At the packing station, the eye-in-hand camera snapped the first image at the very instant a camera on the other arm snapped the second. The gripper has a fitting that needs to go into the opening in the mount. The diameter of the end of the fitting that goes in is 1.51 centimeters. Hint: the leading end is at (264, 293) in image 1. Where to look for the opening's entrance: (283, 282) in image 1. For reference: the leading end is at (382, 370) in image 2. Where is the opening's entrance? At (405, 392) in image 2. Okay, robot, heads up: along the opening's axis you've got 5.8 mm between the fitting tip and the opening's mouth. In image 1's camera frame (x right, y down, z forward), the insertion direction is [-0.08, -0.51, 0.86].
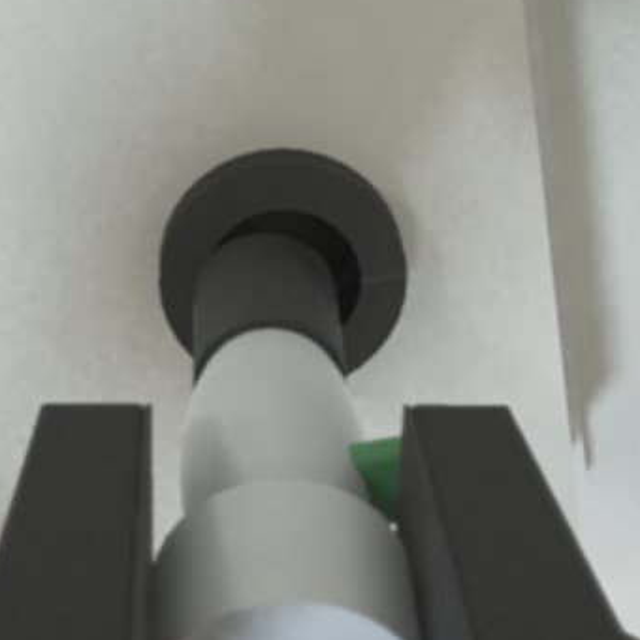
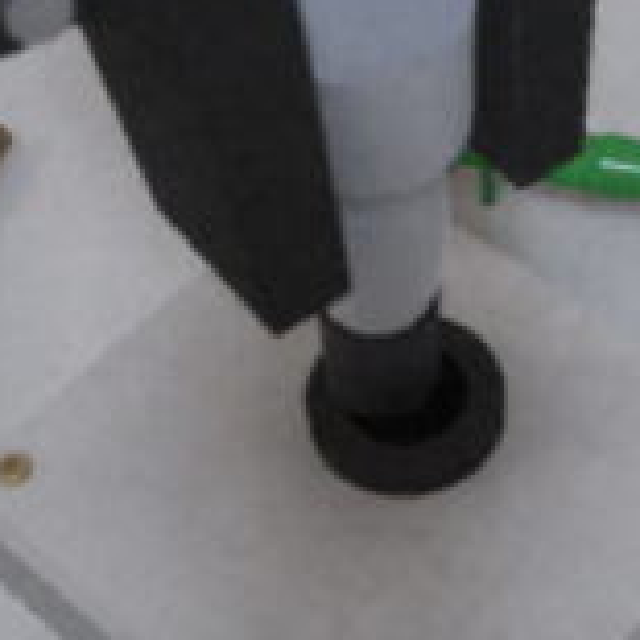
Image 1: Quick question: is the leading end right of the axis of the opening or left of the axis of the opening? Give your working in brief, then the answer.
Leading end at (264, 293), opening at (283, 282)
Gap along the axis ≈ 5.8 mm
Pushed straight in, it lands at (263, 272)
Its miss has a component of 19.6 px left
Scale that way ≈ 9.1 px/mm
Offset = 19.6 / 9.1 = 2.2 mm
Answer: Left

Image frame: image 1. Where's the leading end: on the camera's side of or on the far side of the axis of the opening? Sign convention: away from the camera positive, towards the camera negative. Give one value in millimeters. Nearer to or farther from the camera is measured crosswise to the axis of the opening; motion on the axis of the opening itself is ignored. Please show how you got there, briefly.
Image 1: leading end at (264, 293), opening at (283, 282)
Image 2: leading end at (382, 370), opening at (405, 392)
Let g be the gap along the axis, d the offset away from image 1's camera, and s the offset to the right in image 1
s ≈ -2.2 mm
In image 1 it looks 1.0 mm out along the axis: 0.41 g + 0.91 d + 0.01 s = 1.0
In image 2 it looks 3.1 mm out along the axis: 0.56 g - 0.65 d + 0.51 s = 3.1
Solving: g = 5.8 mm, d = -1.5 mm
Answer: -1.5

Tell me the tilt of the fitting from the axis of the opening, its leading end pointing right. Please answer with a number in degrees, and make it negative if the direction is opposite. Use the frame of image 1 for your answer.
1

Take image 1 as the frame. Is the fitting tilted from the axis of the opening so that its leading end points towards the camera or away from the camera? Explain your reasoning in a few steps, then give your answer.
If it were straight, the fitting would be seen about 24° from end-on
It's seen about 29° from end-on
Its tail end leans 29 - 24 = 5° away from the camera, so its leading end points towards the camera
Answer: Towards

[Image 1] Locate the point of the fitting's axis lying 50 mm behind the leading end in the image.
(280, 585)

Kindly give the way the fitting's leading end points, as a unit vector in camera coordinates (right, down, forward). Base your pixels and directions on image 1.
[-0.07, -0.57, 0.82]

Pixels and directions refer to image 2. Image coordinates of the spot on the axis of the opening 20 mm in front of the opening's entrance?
(395, 302)

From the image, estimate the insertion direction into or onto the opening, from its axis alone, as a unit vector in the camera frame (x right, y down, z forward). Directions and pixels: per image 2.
[0.00, 0.55, 0.84]

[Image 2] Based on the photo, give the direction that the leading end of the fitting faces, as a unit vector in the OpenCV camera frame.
[-0.04, 0.49, 0.87]

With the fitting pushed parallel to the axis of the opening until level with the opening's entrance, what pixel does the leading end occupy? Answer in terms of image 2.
(386, 395)
